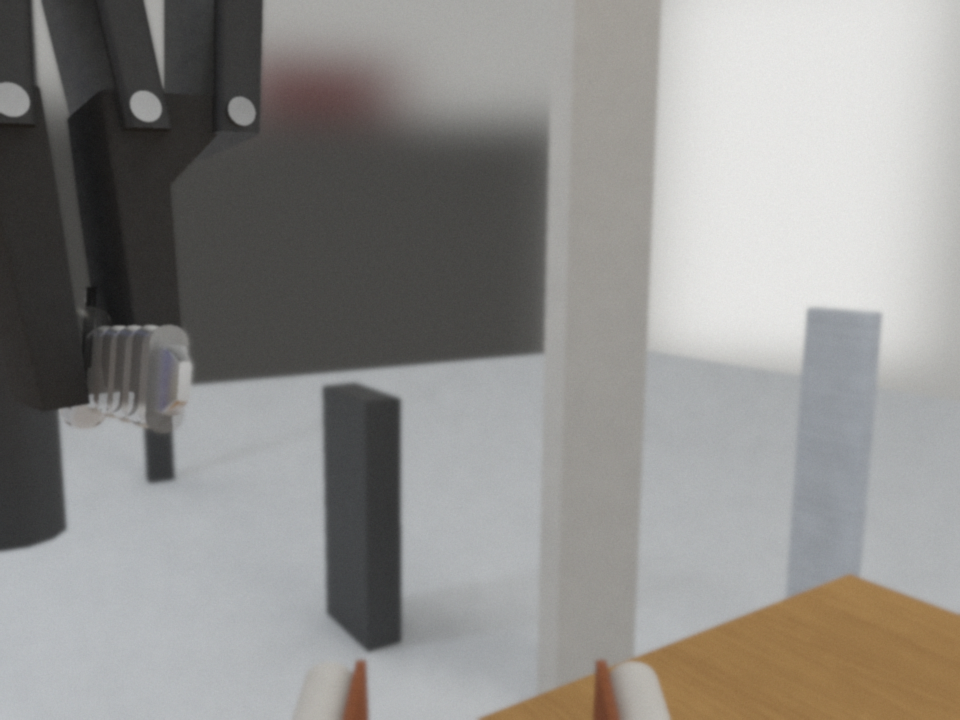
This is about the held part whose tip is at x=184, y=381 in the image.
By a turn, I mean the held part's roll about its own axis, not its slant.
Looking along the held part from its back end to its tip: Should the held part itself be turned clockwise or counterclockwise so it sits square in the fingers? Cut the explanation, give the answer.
Clockwise

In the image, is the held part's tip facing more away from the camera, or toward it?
Toward
